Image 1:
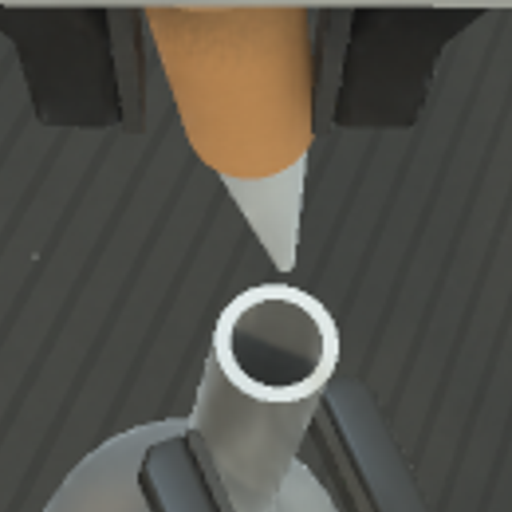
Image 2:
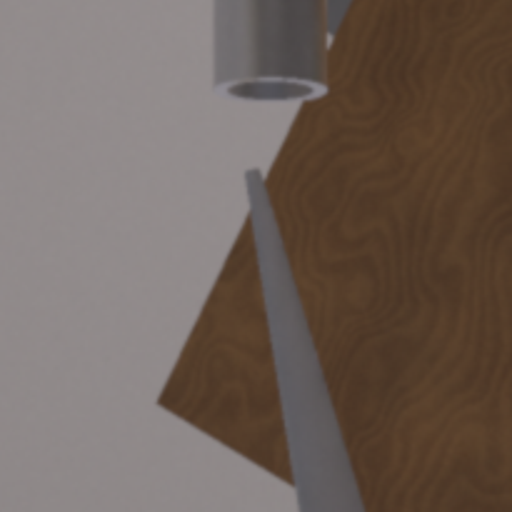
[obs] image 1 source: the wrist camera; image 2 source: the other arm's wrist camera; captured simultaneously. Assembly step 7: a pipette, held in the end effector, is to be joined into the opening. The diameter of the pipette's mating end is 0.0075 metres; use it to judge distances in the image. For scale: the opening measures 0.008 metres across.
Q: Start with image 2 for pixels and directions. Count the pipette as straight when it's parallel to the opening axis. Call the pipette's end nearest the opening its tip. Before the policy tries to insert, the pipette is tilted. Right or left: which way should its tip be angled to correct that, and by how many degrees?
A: Right, 13 degrees
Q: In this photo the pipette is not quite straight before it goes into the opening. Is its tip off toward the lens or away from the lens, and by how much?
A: Away from the lens, 6°
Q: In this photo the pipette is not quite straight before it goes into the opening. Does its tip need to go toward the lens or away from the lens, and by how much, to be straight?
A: Toward the lens, 6°
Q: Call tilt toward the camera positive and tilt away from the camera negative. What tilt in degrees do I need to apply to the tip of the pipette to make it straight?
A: +6°
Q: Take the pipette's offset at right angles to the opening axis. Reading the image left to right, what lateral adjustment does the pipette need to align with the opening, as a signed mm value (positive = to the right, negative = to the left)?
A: +2 mm
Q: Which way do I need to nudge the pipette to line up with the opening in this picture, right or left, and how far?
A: Right, 2 mm
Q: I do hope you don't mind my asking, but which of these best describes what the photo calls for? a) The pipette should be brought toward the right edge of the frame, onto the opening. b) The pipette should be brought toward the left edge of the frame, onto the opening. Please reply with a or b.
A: a
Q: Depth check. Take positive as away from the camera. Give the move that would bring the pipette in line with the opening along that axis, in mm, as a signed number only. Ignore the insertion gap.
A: -4
